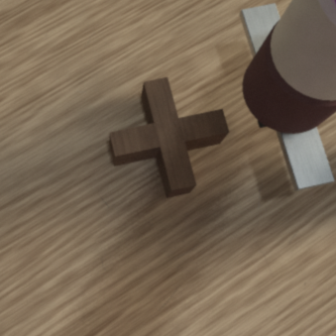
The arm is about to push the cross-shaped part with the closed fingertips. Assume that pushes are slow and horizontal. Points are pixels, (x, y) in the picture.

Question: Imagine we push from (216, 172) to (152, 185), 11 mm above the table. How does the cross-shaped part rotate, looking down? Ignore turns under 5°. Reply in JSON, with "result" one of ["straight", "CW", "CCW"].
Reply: {"result": "CW"}
